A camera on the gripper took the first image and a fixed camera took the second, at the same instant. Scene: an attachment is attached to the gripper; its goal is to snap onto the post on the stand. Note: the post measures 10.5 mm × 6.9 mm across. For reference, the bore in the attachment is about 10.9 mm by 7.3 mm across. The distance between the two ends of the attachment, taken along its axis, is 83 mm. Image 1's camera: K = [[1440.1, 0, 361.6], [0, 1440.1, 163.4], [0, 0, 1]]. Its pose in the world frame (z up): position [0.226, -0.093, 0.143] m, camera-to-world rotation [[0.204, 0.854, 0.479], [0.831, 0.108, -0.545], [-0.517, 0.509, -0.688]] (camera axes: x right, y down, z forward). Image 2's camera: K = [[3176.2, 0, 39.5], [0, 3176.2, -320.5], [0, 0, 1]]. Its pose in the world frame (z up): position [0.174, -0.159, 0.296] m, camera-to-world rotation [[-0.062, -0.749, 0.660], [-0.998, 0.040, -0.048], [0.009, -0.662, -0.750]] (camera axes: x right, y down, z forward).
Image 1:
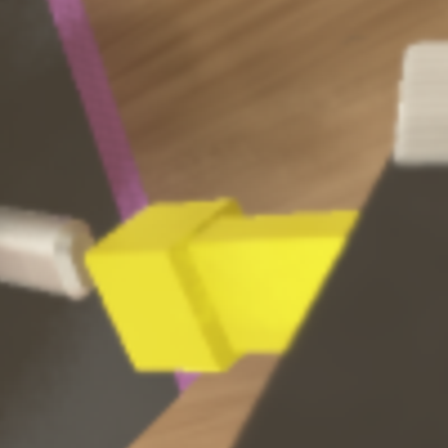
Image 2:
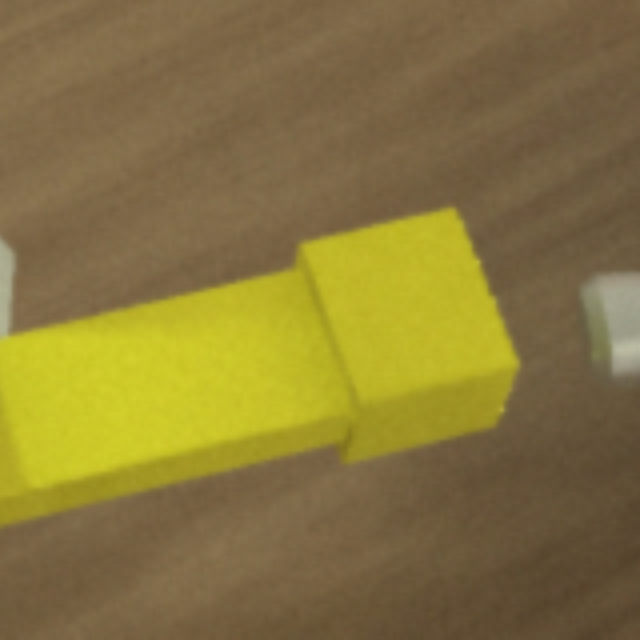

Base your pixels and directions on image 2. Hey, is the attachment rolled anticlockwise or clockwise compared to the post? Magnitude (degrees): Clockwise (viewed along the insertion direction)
Clockwise, 3°
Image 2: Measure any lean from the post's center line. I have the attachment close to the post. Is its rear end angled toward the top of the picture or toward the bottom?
Bottom
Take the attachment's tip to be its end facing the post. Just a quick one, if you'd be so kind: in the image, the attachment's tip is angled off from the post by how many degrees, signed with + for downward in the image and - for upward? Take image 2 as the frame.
-10°
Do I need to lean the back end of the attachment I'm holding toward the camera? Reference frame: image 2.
No.
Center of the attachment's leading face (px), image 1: (143, 286)
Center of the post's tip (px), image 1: (85, 260)
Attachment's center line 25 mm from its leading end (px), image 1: (291, 283)
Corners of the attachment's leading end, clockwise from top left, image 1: (80, 254), (151, 202), (202, 315), (135, 371)
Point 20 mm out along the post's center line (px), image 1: (208, 285)
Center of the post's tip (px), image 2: (584, 331)
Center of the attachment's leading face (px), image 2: (476, 316)
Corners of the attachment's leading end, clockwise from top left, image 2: (455, 203), (521, 364), (498, 429), (435, 271)
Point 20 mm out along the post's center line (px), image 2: (364, 342)
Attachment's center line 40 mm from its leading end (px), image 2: (51, 419)
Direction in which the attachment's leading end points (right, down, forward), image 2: [0.96, -0.18, 0.20]
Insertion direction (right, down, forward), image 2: [1.00, -0.04, 0.05]
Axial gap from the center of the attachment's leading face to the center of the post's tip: 10 mm
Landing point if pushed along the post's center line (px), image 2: (581, 311)
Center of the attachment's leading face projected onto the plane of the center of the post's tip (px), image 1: (87, 274)
